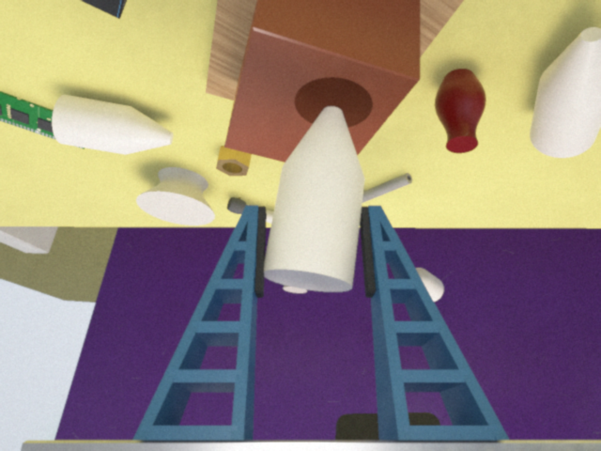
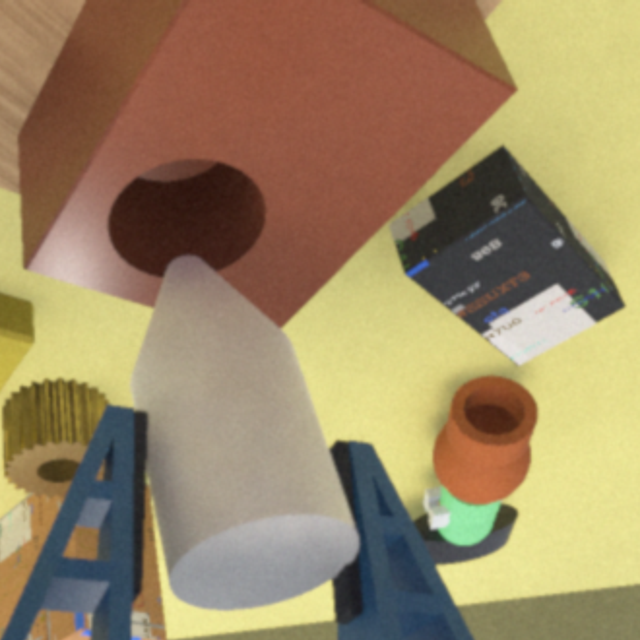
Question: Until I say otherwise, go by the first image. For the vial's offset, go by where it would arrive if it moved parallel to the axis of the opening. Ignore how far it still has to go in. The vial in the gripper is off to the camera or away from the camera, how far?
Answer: To the camera, 4 mm.
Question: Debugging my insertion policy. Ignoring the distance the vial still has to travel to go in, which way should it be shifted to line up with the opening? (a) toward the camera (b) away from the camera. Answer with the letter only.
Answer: b
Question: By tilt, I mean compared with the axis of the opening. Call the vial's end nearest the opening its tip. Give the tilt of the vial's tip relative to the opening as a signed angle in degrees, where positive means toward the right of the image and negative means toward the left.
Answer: +3°
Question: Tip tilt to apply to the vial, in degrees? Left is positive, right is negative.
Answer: +3°
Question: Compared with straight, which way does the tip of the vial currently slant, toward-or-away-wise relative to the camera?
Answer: Toward the camera
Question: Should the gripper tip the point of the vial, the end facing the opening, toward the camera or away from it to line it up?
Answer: Away from it
